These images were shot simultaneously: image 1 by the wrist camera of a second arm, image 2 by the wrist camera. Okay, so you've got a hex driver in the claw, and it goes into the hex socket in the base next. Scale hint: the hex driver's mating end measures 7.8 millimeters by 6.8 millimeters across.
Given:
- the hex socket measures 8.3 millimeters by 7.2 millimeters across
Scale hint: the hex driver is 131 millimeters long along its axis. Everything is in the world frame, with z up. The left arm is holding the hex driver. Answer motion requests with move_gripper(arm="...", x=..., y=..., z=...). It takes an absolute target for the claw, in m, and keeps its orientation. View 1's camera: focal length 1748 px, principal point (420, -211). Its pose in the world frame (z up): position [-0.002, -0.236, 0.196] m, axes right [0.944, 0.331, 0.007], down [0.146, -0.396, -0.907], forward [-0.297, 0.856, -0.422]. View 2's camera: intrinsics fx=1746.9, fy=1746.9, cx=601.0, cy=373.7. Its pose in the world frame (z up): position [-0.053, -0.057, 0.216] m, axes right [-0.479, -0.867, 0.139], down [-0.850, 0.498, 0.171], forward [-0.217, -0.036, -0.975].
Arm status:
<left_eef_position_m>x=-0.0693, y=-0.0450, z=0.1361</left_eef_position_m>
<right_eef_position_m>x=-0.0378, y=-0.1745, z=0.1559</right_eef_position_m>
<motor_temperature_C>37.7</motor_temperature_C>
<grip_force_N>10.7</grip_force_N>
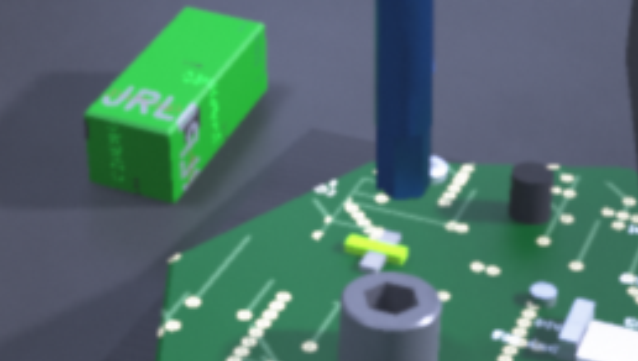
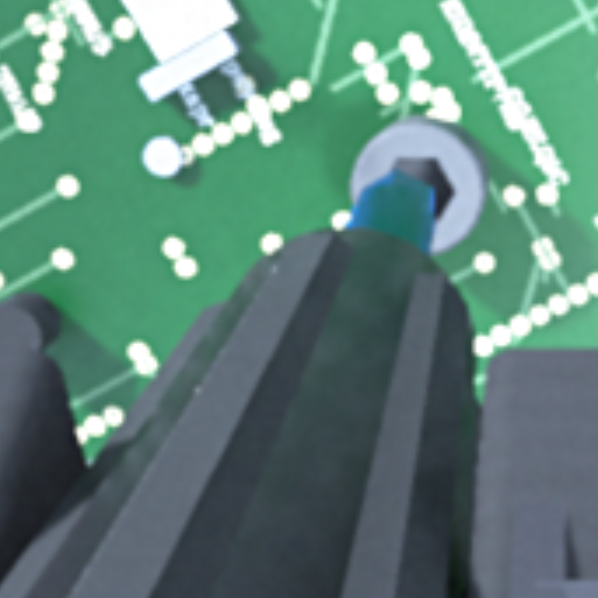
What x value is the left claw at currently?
-0.0693 m
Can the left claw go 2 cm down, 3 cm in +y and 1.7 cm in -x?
move_gripper(arm="left", x=-0.0863, y=-0.0150, z=0.1161)
